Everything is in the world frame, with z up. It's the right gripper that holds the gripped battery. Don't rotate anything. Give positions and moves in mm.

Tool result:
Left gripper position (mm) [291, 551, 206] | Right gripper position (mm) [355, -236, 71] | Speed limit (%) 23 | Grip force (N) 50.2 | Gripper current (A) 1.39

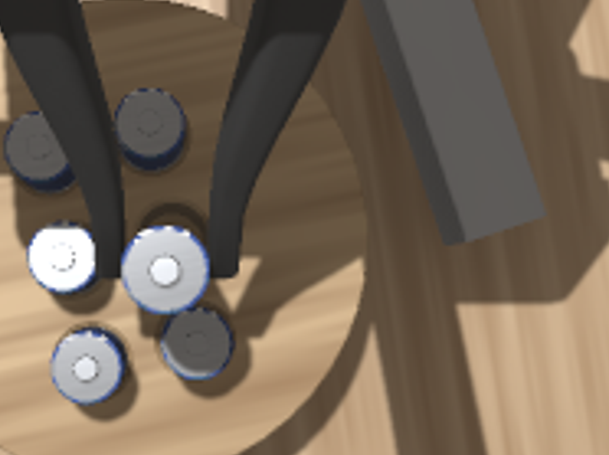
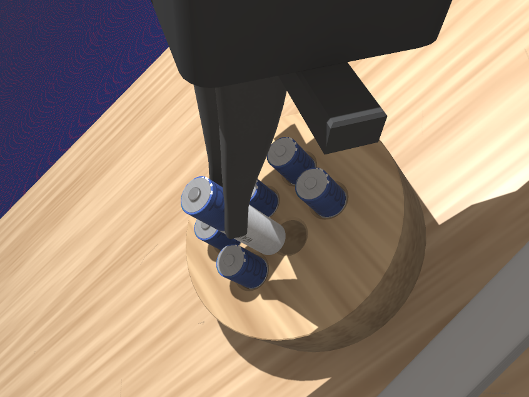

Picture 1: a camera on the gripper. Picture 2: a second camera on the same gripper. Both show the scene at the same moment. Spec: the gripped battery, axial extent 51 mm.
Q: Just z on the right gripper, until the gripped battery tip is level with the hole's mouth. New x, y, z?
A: [355, -236, 66]

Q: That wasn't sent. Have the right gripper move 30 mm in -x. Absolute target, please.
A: [325, -236, 71]
